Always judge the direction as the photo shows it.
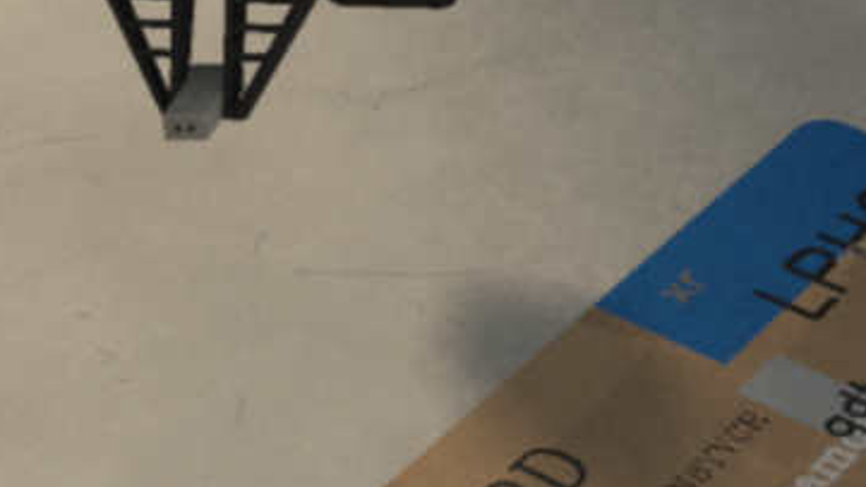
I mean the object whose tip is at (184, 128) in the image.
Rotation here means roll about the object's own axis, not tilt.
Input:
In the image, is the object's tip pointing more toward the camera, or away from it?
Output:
toward
